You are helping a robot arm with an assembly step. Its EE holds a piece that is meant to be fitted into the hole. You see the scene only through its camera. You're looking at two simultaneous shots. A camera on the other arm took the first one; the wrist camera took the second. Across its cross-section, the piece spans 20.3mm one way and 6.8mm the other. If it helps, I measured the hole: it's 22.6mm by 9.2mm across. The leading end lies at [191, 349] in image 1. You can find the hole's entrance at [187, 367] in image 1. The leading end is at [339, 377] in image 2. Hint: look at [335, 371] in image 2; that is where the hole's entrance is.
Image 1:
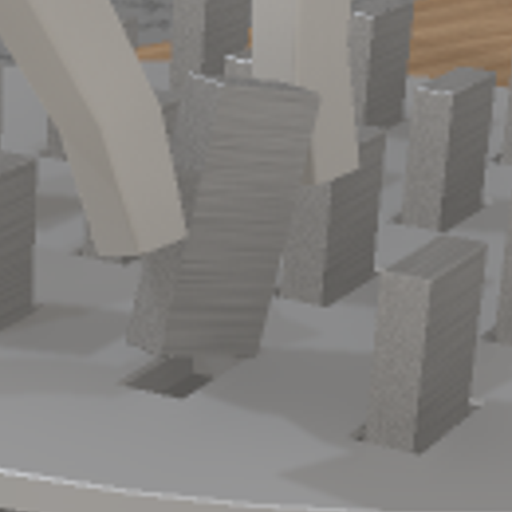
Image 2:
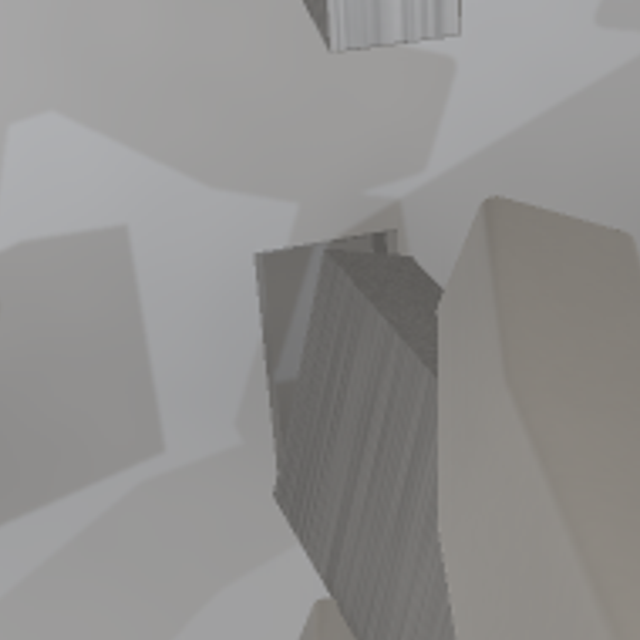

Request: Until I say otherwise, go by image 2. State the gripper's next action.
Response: Tilt the piece's back end 8 deg to the left and 8 deg away from the viewer, pivoting on its leading end. Roll it 18 deg anticlockwise, as seen from its back end. Move the piece 1.2 mm away from the viewer. Then push it straight in.
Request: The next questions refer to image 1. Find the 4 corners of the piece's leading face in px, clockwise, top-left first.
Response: [125, 342], [222, 341], [256, 356], [159, 358]
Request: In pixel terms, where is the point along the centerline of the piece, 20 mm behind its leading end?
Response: [225, 210]
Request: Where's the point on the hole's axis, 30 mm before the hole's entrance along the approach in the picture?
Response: [201, 157]
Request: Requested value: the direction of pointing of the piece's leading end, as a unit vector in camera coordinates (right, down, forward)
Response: [-0.21, 0.92, 0.34]
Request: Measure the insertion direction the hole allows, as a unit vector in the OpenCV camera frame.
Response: [-0.04, 0.90, 0.44]
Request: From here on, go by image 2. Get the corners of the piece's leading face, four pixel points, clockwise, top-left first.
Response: [323, 247], [410, 255], [355, 495], [272, 494]
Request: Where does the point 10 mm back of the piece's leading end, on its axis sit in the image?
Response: [385, 438]
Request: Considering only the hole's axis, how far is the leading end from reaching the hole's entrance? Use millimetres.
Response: 2.2 mm
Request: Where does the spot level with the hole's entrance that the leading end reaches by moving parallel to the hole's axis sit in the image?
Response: [333, 359]
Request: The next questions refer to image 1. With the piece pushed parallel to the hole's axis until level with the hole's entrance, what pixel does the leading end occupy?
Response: [190, 364]
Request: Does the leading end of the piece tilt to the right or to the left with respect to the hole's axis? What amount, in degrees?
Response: 10 deg left
